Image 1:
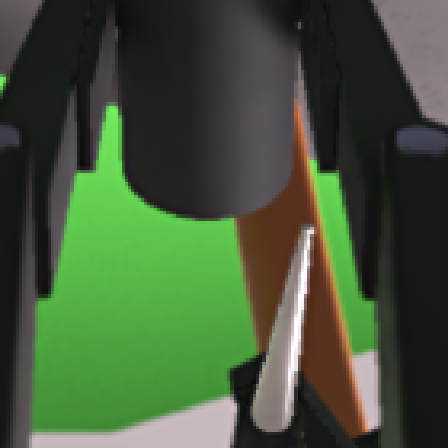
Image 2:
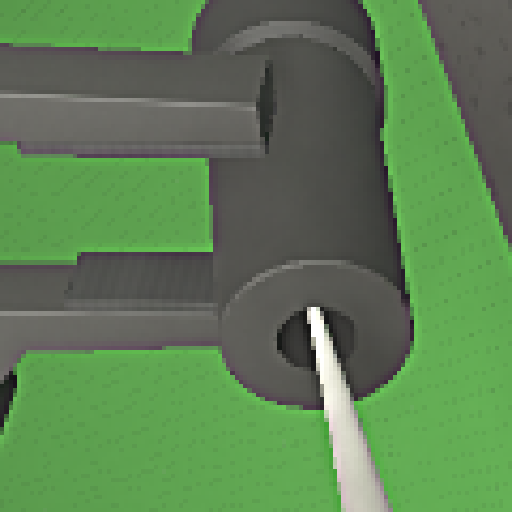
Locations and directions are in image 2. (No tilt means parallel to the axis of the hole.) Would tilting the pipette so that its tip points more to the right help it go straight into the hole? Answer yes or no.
yes
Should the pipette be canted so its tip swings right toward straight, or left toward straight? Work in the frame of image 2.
Right
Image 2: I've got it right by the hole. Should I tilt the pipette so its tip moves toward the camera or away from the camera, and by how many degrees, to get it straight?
Tip away from the camera, 4°
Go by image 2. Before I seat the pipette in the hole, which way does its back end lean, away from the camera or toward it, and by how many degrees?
Away from the camera, by 4 degrees.
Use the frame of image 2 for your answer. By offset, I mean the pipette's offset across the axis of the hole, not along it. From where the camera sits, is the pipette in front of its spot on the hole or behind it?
in front
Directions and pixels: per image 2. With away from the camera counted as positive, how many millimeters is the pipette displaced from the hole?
-13.9 mm
